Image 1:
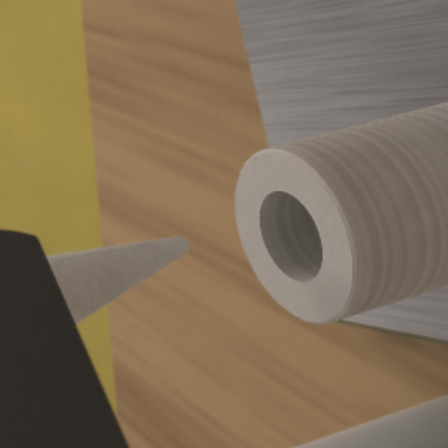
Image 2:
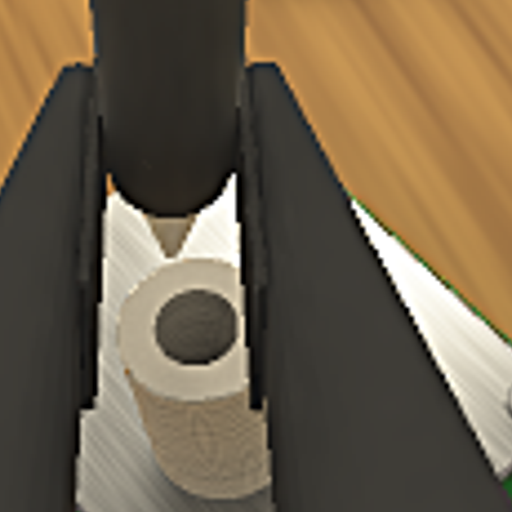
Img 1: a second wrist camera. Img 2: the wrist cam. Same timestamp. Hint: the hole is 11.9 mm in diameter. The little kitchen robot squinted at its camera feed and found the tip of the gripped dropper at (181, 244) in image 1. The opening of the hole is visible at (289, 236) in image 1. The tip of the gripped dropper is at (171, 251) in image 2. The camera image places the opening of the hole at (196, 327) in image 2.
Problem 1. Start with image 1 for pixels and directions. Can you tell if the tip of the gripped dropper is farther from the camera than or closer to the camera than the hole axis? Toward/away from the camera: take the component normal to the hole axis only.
farther
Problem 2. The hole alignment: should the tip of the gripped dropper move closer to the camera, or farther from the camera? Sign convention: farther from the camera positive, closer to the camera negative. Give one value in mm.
-4.5
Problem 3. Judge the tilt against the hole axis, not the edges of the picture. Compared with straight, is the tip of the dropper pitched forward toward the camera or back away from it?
The tip is pitched back away from the camera.
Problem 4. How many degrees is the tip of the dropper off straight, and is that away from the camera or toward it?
13°, away from the camera
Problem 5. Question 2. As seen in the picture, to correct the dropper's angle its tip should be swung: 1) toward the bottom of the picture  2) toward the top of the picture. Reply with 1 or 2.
1
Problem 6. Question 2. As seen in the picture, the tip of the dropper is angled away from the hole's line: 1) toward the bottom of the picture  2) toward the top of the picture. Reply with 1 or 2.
2
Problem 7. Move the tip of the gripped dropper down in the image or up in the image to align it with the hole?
down
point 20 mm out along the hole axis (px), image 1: (155, 274)
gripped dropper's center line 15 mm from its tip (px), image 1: (96, 276)
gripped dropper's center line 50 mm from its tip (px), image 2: (169, 88)
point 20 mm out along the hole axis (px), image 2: (177, 253)
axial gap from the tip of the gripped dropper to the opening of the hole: 12.6 mm
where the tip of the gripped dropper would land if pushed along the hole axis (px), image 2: (183, 297)
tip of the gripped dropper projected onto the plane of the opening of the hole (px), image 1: (263, 222)
